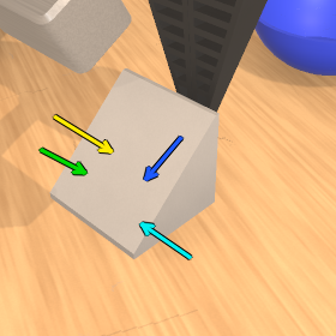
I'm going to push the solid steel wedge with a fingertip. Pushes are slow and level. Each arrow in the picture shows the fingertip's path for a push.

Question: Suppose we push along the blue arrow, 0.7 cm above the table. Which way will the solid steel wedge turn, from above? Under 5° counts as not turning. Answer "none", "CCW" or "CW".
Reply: none
